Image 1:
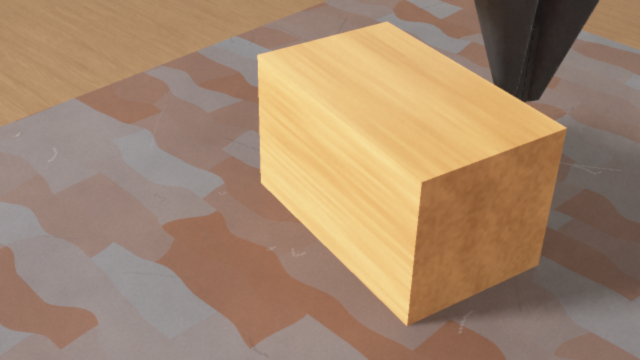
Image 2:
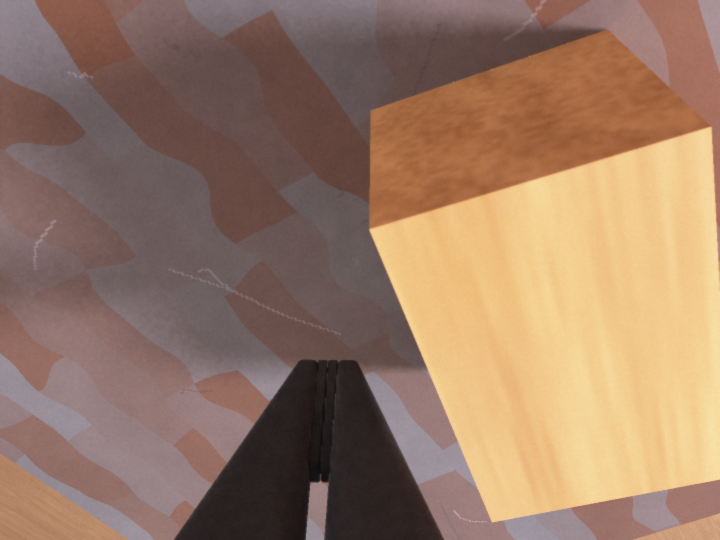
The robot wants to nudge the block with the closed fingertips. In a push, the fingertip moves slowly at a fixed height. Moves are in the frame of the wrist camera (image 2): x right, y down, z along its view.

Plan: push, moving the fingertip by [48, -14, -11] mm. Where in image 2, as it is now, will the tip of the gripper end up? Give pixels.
[540, 315]

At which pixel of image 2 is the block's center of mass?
[546, 290]

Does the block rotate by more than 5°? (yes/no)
no

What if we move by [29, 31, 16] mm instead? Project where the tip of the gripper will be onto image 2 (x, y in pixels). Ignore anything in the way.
[441, 476]

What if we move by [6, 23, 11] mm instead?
[353, 453]
